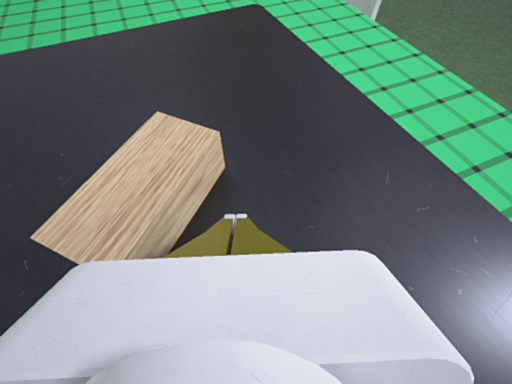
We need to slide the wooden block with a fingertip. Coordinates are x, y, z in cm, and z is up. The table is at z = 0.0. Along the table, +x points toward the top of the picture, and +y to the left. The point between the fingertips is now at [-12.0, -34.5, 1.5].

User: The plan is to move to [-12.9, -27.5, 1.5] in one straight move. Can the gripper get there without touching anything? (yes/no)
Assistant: no

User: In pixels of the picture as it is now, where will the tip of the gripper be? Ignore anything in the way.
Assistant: [126, 238]

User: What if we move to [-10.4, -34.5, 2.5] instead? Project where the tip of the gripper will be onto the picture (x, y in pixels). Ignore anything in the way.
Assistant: [236, 197]
